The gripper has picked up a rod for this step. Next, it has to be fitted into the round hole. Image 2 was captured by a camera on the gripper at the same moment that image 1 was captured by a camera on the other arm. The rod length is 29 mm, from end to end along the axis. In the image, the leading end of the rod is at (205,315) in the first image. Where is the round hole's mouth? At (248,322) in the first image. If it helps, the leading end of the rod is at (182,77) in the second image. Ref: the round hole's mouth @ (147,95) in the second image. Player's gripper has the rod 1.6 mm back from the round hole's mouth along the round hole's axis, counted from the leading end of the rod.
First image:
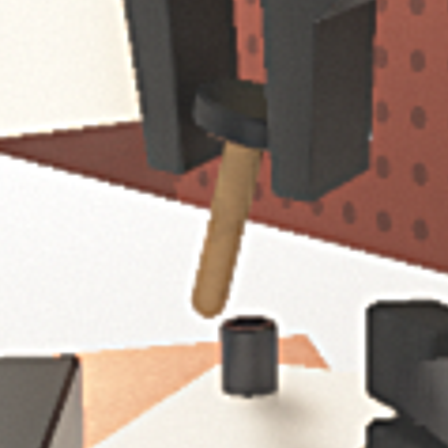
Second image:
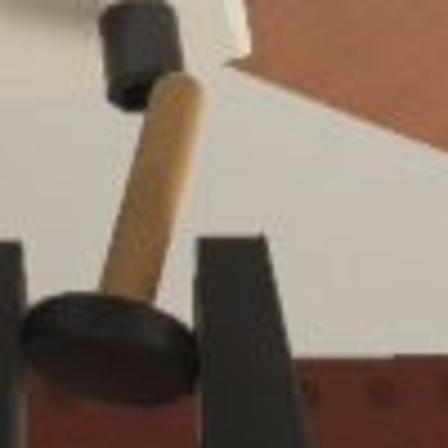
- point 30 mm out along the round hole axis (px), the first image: (241,87)
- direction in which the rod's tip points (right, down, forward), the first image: [-0.22, 0.93, 0.30]
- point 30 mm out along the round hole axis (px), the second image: (186,395)
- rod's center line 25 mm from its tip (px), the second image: (118,324)
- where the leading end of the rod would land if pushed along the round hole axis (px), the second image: (180,63)
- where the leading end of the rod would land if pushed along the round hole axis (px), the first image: (205,328)
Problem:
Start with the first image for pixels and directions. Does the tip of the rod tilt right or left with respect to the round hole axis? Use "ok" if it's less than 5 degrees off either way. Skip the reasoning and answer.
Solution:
left
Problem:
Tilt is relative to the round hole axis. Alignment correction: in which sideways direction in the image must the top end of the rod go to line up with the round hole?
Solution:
Left
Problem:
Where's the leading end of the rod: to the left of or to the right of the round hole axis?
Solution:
left
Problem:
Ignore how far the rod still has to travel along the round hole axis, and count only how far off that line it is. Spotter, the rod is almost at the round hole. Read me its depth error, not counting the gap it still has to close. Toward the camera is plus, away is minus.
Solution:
+2.0 mm
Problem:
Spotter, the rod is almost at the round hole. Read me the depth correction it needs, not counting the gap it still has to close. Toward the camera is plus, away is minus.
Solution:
-2.0 mm
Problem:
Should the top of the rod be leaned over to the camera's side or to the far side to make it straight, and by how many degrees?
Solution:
To the far side, 12 degrees.
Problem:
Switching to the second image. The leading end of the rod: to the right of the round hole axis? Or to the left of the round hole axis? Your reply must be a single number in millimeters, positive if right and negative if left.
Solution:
3.3
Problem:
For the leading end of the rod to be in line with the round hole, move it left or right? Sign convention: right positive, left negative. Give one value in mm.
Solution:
-3.3
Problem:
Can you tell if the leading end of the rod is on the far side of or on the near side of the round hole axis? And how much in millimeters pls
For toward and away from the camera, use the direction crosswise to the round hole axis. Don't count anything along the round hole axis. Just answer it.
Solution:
near side, 4.7 mm
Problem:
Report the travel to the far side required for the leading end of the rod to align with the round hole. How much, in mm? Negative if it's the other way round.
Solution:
4.7
